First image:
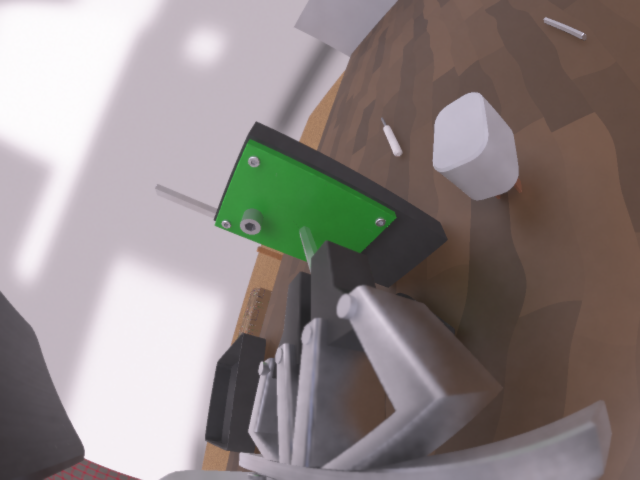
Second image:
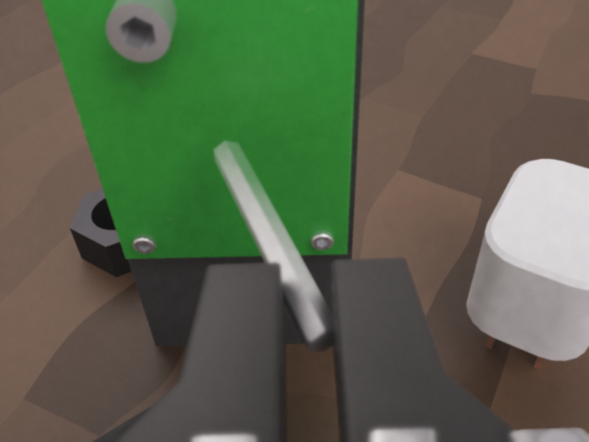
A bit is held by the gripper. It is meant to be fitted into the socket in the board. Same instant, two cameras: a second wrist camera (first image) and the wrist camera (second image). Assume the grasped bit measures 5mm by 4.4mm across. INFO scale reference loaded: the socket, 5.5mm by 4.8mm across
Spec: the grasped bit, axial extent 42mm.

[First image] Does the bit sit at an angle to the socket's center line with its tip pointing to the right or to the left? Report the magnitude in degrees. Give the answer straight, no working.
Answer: 7 deg left
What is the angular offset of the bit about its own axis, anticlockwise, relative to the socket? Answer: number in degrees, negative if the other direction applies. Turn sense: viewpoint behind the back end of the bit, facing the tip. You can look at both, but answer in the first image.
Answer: +1
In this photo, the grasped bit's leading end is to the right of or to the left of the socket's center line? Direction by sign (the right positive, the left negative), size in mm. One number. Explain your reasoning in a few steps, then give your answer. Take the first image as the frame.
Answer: Tip at (304, 231), socket at (250, 226)
Gap along the axis ≈ 0.9 mm
Pushed straight in, it lands at (304, 229)
Its miss has a component of 54.2 px to the right
Scale that way ≈ 2.29 px/mm
Offset = 54.2 / 2.29 = 23.7 mm
Answer: +23.7
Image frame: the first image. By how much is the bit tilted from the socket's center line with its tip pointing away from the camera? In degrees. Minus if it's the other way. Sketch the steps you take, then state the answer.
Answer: Tip at (304, 231)
20 mm back along its center line: (311, 253)
If it were straight, that would be at (301, 267)
The difference has a component of 12.4 px nearer to the camera
At about 1.76 px/mm, that's 12.4 / 1.76 = 7.0 mm
Its back end leans asin(7.0 / 20) = 20° that way, so its tip points further from the camera
Answer: +20
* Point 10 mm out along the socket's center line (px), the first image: (245, 243)
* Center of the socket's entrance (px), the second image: (138, 34)
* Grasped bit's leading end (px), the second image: (226, 151)
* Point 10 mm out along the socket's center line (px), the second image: (125, 69)
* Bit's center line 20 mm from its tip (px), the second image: (266, 228)
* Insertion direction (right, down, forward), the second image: [0.00, -0.70, 0.72]
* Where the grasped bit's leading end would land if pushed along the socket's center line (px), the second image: (226, 148)
